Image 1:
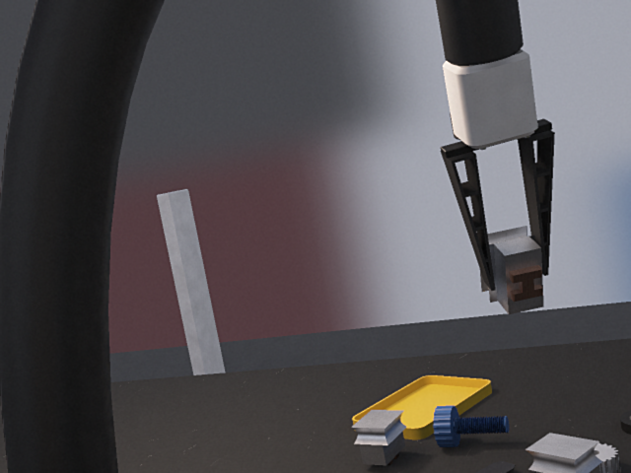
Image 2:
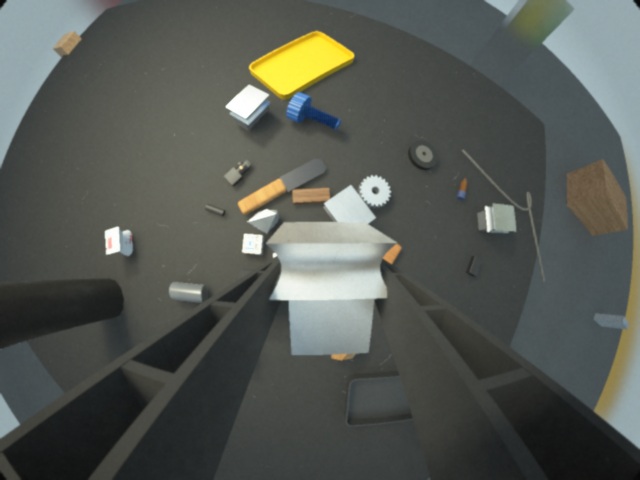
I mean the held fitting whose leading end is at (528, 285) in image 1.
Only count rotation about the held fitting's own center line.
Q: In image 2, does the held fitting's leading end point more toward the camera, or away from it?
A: away
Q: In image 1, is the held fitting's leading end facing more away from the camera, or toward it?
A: toward
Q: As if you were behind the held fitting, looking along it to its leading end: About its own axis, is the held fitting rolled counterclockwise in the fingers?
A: yes
